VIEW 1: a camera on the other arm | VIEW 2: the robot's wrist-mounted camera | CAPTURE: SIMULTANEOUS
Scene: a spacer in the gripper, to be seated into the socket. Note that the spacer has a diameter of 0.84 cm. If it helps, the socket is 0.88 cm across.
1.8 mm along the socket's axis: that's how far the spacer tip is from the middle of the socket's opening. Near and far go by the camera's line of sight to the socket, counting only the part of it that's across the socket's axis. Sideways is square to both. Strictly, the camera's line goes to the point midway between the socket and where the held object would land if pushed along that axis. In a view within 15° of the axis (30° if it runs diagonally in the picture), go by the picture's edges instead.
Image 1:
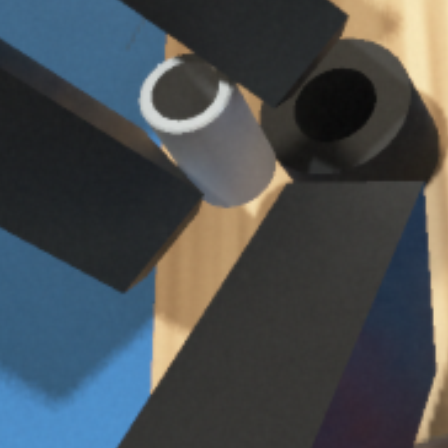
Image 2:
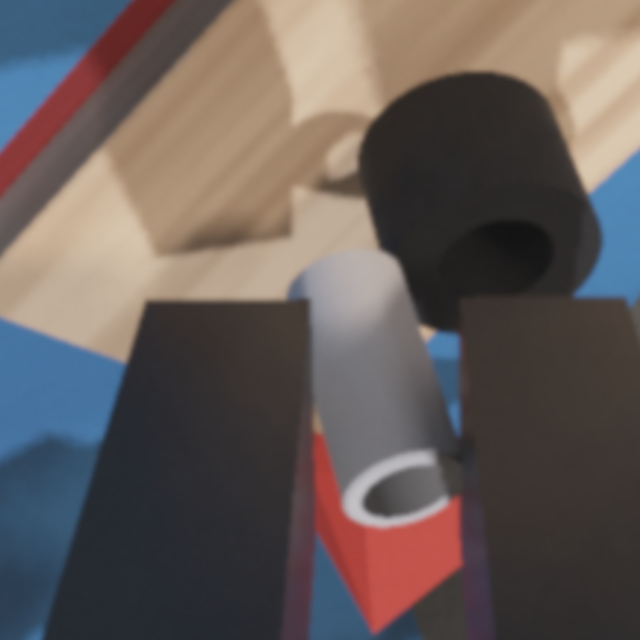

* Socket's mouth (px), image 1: (335, 104)
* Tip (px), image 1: (234, 169)
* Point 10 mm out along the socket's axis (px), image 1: (303, 56)
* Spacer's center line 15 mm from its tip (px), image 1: (190, 99)
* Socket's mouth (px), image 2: (496, 261)
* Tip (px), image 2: (343, 287)
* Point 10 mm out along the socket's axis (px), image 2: (533, 368)
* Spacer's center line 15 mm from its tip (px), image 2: (400, 469)
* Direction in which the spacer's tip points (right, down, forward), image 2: [-0.26, -0.68, 0.68]
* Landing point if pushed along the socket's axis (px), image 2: (338, 269)
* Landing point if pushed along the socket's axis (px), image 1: (240, 176)
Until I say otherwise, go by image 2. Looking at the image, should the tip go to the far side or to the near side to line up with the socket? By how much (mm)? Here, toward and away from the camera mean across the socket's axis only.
Far side, 4.2 mm
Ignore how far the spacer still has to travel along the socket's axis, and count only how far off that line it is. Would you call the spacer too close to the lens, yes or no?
Yes
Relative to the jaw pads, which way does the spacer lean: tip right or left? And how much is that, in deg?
Left, 14.8°
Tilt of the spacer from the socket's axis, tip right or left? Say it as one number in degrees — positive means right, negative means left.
-2.5
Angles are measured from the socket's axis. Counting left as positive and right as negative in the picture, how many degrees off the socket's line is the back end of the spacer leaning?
-2.5°
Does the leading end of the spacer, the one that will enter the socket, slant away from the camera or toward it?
toward
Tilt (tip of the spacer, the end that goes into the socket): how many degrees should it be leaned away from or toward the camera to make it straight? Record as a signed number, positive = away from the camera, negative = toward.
5.4°
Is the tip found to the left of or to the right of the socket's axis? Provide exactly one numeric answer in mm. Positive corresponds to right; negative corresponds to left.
-11.1
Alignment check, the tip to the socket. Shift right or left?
Right
